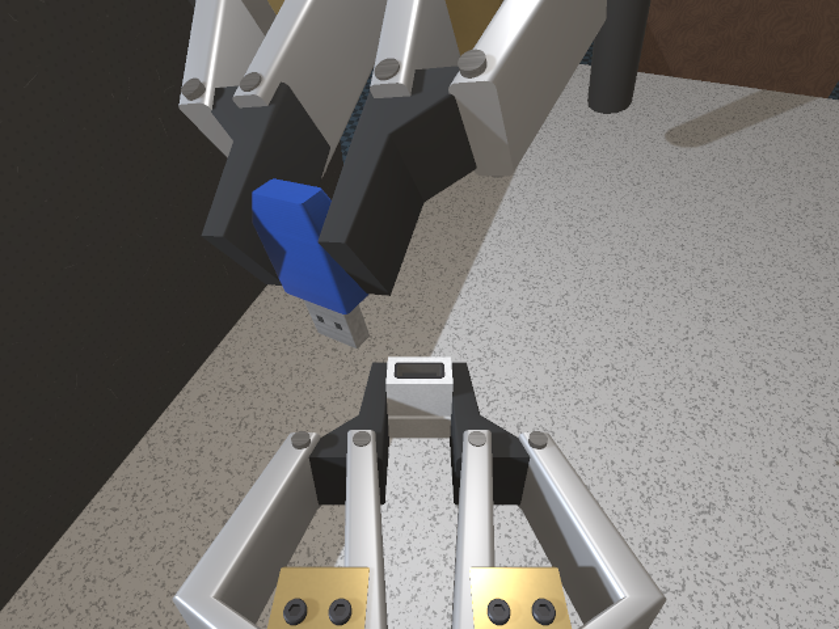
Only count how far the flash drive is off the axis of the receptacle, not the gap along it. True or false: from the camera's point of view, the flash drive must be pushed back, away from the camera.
True
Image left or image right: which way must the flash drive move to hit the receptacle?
Image right
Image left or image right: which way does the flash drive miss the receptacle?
Image left
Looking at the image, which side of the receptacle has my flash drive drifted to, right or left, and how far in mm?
Left, 18 mm
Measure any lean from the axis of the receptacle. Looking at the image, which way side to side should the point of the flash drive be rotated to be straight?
Left
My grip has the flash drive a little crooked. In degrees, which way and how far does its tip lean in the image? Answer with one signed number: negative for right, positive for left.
-11°
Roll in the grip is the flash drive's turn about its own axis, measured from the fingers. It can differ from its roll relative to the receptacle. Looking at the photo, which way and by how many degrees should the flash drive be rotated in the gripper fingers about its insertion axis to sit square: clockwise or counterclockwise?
counterclockwise, 15°
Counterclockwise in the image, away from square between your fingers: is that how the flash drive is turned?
No
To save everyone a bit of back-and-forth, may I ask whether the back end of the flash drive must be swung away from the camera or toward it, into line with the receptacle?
Away
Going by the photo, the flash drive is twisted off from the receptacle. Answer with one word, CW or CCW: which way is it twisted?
CW
